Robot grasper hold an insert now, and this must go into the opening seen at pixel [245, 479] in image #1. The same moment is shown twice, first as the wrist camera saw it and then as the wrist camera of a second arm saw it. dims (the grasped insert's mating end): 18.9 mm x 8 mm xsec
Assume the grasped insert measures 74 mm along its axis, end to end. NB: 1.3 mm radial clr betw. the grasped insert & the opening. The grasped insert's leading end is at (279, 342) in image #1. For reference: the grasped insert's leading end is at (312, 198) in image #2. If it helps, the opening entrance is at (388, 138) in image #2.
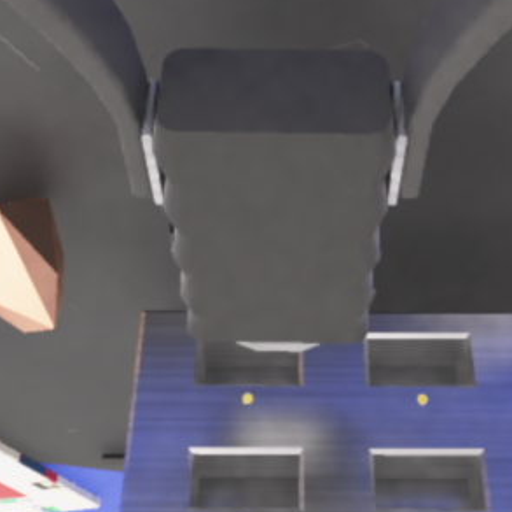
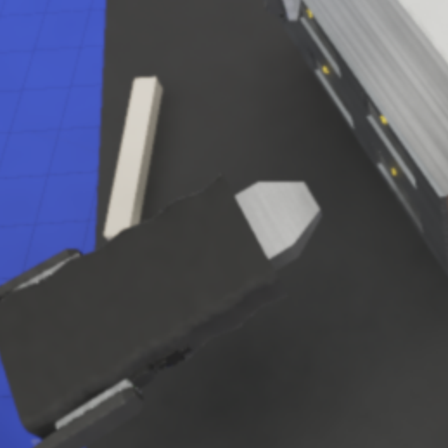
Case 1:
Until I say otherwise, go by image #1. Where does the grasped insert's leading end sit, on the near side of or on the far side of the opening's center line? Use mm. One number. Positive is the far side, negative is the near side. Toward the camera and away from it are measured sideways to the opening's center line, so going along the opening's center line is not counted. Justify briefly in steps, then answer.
Image #1: tip at (279, 342), opening at (245, 479)
Image #2: tip at (312, 198), opening at (388, 138)
Let g be the gap along the axis, d the offset away from image #1's camera, and s the offset to the right in image #1
s ≈ 8.2 mm
In image #1 it looks 23.8 mm out along the axis: 0.3 g + 0.95 d - 0.07 s = 23.8
In image #2 it looks 23.3 mm out along the axis: 0.98 g + 0.15 d + 0.09 s = 23.3
Solving: g = 20.1 mm, d = 19.3 mm
So: 19.3

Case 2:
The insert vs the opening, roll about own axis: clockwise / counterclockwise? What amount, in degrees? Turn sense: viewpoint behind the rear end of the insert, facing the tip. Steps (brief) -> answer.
Across its tip, its midline runs from (256, 341) to (301, 342)
Matched to the opening, that would run from (256, 342) to (301, 342)
So it's rolled about 1° clockwise
So: 1° clockwise
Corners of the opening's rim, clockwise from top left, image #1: (192, 452), (299, 452), (299, 507), (189, 506)
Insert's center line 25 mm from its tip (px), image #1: (277, 277)
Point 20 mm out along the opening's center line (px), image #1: (240, 443)
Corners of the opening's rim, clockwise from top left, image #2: (363, 94), (410, 162), (413, 184), (368, 117)
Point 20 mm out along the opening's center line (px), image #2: (312, 183)
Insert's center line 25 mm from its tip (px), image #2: (220, 254)
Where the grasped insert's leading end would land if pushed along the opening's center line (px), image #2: (382, 157)
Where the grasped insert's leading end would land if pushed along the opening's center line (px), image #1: (279, 384)
